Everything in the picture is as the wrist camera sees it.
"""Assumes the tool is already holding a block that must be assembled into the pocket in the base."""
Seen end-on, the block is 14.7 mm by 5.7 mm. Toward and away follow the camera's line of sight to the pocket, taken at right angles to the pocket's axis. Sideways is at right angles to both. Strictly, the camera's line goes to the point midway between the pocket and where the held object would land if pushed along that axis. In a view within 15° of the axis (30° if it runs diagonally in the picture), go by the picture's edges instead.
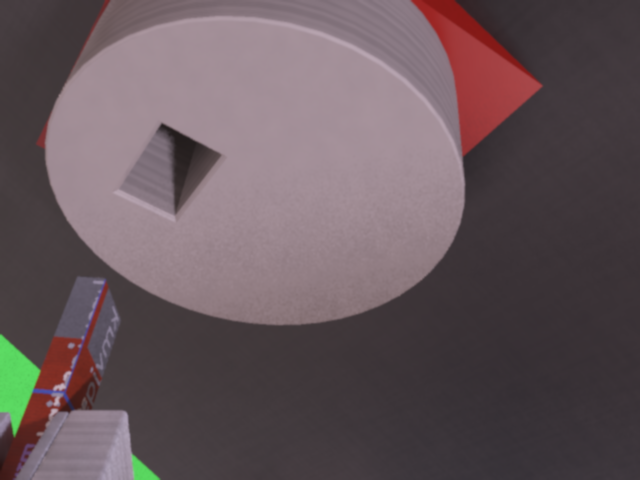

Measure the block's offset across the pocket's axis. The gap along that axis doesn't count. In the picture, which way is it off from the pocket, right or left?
left
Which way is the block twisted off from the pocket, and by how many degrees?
Counterclockwise, 34°
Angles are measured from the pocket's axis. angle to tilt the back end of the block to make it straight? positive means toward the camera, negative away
+2°
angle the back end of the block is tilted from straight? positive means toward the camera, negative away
-2°
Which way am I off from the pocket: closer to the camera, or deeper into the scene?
Deeper into the scene.
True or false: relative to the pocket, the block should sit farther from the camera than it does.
False
